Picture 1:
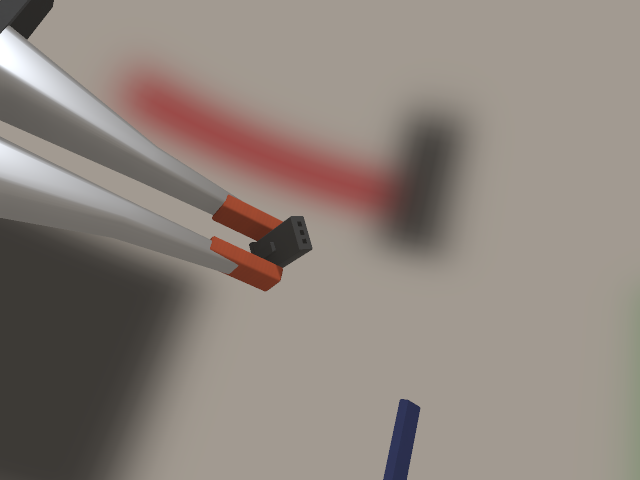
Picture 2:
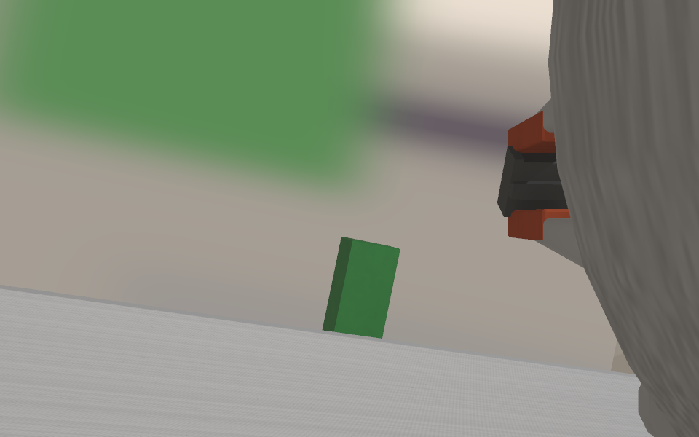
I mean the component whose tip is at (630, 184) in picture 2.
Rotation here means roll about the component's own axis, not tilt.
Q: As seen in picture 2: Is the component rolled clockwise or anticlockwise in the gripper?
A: clockwise
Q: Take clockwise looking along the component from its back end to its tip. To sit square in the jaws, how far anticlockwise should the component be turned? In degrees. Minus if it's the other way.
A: 31
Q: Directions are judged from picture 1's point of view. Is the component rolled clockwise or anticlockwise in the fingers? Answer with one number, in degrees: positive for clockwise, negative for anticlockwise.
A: -31
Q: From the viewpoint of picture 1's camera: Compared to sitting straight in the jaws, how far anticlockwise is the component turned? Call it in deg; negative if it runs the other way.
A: 31
